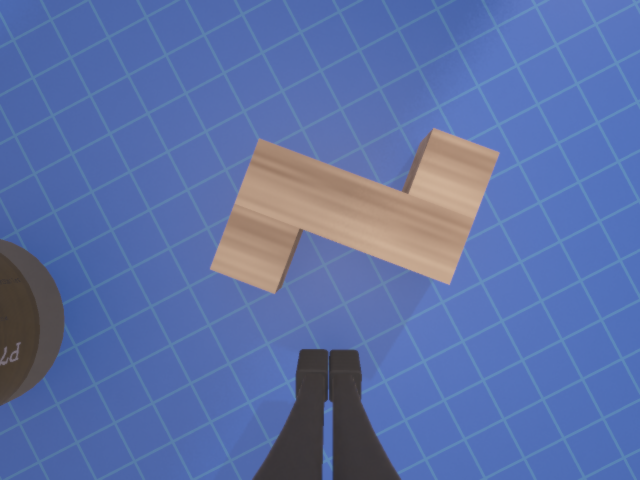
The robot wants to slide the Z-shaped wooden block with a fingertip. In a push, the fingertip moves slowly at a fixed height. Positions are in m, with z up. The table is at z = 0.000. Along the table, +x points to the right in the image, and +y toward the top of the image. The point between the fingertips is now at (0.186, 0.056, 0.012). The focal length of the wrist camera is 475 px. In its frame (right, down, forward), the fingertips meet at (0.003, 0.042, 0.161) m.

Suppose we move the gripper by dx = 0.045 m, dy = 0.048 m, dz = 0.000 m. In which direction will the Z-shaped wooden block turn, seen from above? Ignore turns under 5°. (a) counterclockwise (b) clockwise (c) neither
a
